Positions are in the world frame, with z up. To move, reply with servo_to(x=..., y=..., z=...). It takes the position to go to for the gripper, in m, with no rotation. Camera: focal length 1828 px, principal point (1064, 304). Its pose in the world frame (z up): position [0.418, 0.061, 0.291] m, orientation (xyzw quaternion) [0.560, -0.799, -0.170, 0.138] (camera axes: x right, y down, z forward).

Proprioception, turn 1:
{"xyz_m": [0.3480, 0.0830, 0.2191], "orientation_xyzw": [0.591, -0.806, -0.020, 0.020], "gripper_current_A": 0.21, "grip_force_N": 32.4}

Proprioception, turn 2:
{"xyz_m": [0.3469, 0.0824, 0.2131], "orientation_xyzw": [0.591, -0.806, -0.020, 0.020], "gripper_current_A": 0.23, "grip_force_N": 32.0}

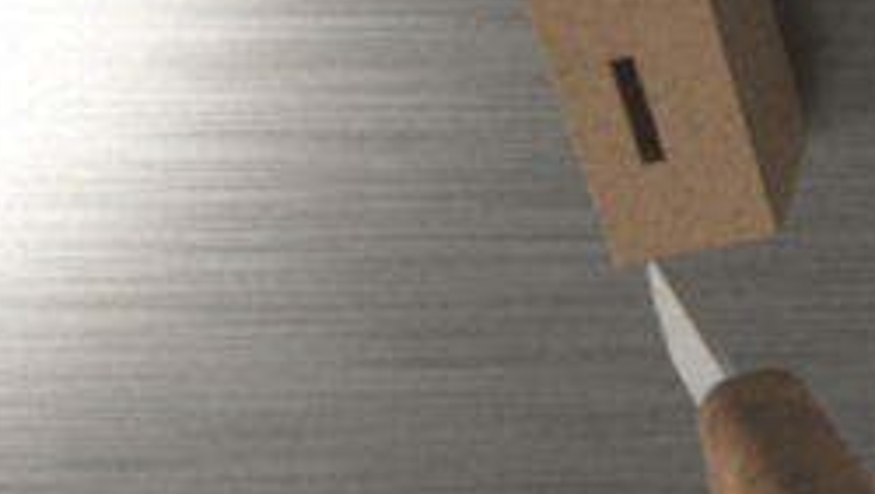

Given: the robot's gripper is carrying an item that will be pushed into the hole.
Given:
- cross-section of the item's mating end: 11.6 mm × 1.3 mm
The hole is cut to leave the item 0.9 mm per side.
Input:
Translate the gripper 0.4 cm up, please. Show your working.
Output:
Now at [0.3469, 0.0824, 0.2131]
Move by [0.0000, 0.0000, 0.0040]
x: 0.3469 + 0.0000 = 0.3469
y: 0.0824 + 0.0000 = 0.0824
z: 0.2131 + 0.0040 = 0.2171
Answer: servo_to(x=0.3469, y=0.0824, z=0.2171)

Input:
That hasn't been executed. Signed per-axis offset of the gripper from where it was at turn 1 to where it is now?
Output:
[-0.0011, -0.0006, -0.0060]

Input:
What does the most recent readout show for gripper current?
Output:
0.23 A

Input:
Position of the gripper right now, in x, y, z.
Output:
[0.3469, 0.0824, 0.2131]
